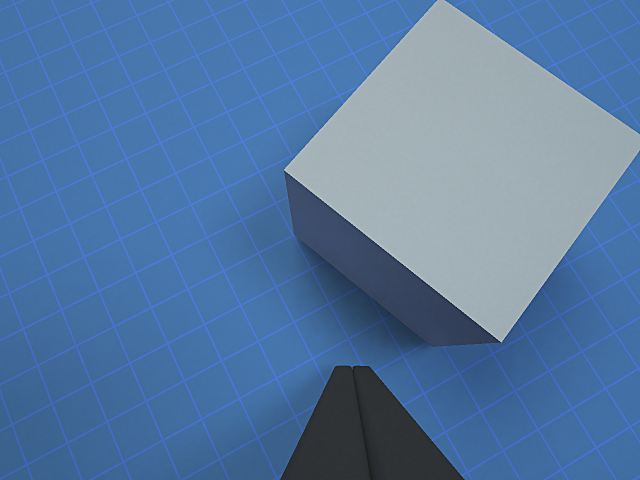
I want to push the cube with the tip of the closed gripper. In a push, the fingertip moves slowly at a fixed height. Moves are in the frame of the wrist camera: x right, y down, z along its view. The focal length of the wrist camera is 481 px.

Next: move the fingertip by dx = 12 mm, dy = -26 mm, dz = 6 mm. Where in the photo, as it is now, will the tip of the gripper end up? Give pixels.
(395, 273)

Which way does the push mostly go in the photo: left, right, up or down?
up

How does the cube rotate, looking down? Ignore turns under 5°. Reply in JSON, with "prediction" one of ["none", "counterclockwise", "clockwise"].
{"prediction": "none"}
